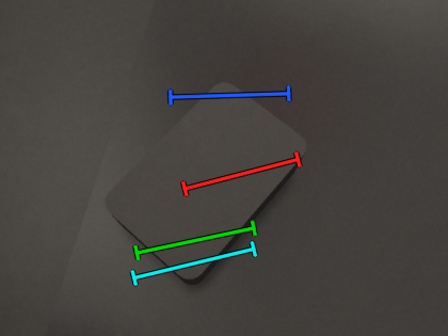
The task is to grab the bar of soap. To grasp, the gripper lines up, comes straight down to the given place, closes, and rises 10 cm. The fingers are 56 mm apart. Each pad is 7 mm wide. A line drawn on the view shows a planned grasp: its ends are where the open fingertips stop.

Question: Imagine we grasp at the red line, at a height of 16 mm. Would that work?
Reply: No
